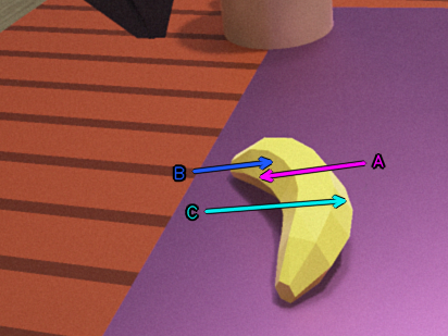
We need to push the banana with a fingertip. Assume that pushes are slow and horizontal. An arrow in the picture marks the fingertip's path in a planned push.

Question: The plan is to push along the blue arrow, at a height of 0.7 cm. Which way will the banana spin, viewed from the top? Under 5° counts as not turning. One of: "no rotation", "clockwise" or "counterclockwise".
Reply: clockwise

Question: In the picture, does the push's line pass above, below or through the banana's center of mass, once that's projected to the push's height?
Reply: Above it

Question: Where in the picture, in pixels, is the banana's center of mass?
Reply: (299, 199)

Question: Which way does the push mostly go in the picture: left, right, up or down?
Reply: right

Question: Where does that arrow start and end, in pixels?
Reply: From (194, 171) to (269, 162)
